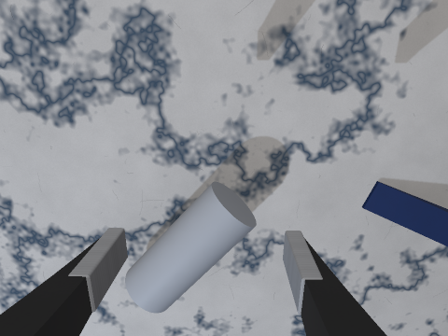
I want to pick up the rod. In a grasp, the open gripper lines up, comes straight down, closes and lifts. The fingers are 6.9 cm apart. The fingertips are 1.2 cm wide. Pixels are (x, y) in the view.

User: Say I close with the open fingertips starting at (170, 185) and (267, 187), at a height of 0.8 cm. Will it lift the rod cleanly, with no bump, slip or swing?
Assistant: No
